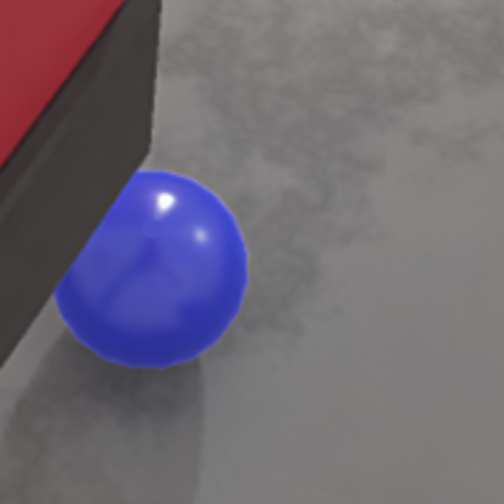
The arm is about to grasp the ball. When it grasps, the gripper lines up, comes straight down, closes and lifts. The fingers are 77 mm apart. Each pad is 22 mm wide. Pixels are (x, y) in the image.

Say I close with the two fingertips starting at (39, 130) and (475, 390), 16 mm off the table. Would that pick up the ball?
Yes
